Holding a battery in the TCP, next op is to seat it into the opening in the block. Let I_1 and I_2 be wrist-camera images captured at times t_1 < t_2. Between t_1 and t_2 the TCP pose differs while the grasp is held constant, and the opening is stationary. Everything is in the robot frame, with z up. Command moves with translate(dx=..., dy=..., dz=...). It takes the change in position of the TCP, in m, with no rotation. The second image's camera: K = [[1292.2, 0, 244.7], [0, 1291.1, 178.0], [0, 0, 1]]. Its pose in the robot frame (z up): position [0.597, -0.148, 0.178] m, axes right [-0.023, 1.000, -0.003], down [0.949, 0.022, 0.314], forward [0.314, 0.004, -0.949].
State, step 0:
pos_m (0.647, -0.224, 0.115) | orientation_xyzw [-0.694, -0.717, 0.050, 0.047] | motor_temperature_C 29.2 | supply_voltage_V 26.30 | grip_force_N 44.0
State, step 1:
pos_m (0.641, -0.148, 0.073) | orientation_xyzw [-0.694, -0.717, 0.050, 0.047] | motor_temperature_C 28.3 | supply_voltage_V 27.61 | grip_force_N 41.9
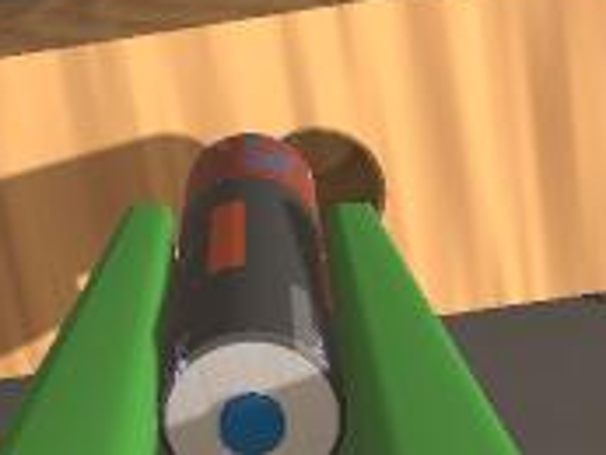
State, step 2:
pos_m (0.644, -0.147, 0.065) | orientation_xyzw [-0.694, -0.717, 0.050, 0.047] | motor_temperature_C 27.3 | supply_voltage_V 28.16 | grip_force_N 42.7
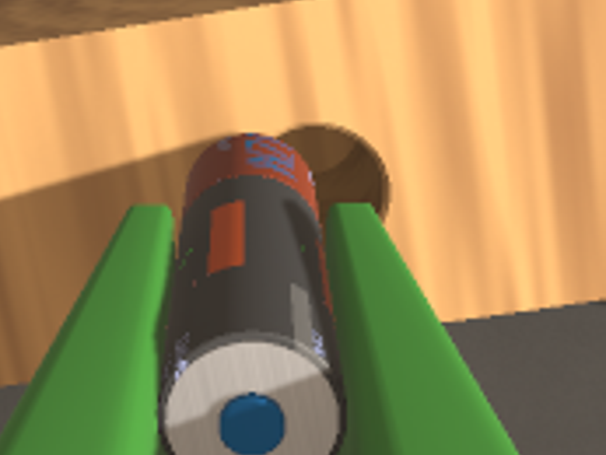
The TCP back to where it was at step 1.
translate(dx=-0.003, dy=-0.001, dz=0.008)
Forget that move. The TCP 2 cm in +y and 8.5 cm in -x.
translate(dx=-0.085, dy=0.020, dz=0.000)
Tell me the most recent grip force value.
42.7 N
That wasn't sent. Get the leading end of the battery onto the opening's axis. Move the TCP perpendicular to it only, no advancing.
translate(dx=0.000, dy=0.007, dz=0.000)
